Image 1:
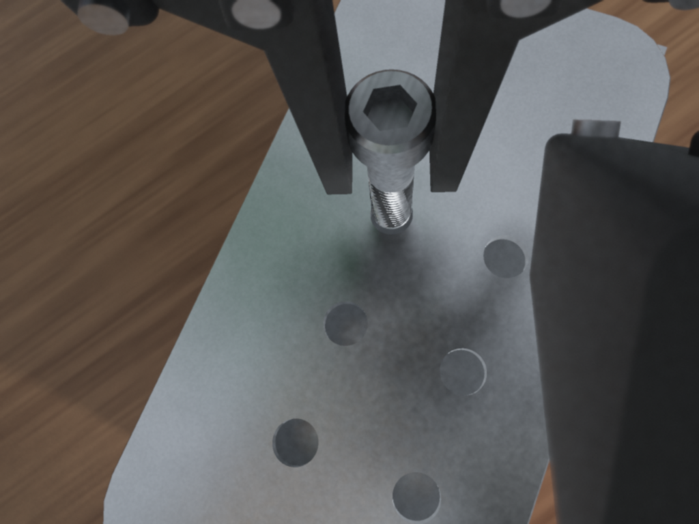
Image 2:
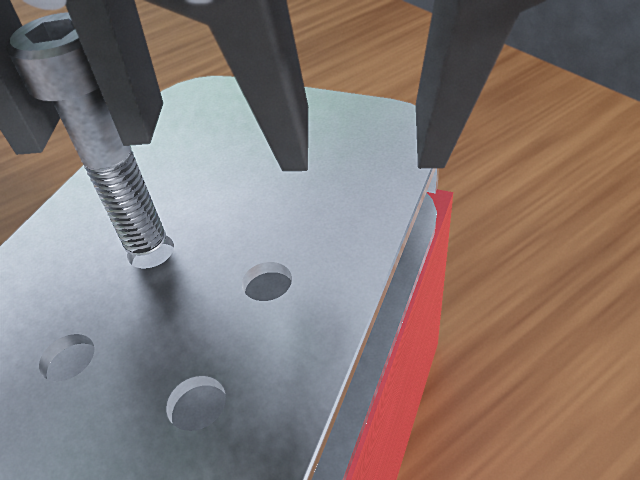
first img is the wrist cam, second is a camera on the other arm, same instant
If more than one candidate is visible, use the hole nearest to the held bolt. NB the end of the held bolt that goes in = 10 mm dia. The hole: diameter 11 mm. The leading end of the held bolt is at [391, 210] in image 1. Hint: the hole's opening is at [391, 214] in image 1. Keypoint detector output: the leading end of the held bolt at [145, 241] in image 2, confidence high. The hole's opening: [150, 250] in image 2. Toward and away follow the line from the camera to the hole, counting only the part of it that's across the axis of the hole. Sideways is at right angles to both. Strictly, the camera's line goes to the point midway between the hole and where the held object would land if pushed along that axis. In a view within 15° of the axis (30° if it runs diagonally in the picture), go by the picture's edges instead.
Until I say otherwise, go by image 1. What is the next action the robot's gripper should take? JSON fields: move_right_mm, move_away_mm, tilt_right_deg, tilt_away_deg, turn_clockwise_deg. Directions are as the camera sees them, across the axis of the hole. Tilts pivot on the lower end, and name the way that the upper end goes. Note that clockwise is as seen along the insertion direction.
{"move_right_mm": 0.0, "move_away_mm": 0.5, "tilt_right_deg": 0, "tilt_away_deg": 0, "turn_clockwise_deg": 0}
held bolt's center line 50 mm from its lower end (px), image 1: [390, 109]
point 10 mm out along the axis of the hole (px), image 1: [391, 200]
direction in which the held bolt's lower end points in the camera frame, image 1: [0.08, 0.25, 0.97]
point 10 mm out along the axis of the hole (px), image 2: [137, 220]
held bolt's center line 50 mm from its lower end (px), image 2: [53, 34]
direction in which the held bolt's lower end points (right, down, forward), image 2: [0.09, 0.69, 0.72]
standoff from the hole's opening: 4 mm
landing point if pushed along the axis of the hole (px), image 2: [150, 252]
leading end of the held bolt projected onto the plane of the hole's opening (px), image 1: [391, 215]
